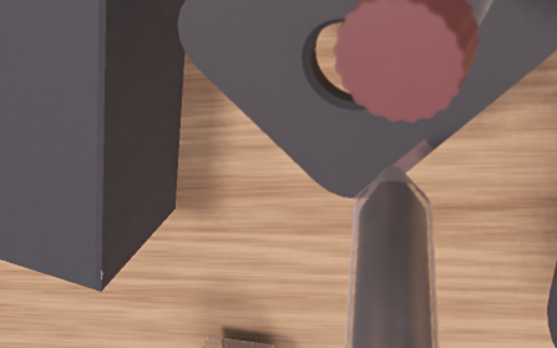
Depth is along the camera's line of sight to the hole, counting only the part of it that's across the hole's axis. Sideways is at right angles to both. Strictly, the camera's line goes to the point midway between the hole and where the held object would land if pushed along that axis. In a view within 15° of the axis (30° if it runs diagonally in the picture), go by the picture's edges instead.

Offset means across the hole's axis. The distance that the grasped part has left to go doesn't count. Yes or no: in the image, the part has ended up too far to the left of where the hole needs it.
No
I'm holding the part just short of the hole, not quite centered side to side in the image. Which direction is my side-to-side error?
Rightward.
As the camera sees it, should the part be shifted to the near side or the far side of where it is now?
the near side
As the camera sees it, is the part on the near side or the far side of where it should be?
the far side
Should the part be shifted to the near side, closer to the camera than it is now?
Yes
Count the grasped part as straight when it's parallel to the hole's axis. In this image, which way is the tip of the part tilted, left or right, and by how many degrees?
Left, 15 degrees
